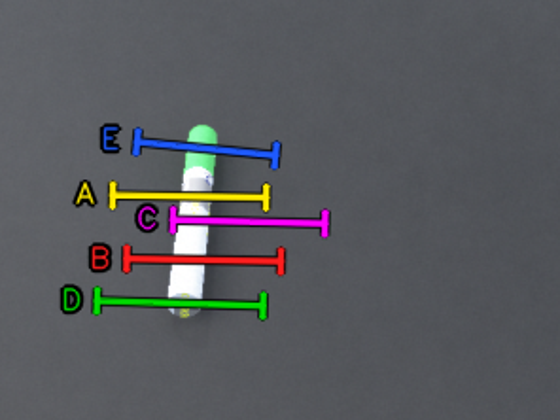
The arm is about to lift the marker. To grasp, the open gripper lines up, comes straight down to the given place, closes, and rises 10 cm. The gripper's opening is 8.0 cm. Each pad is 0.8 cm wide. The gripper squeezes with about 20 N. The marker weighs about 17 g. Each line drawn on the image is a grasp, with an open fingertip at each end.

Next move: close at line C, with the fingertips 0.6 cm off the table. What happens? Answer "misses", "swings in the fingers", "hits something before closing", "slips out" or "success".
success
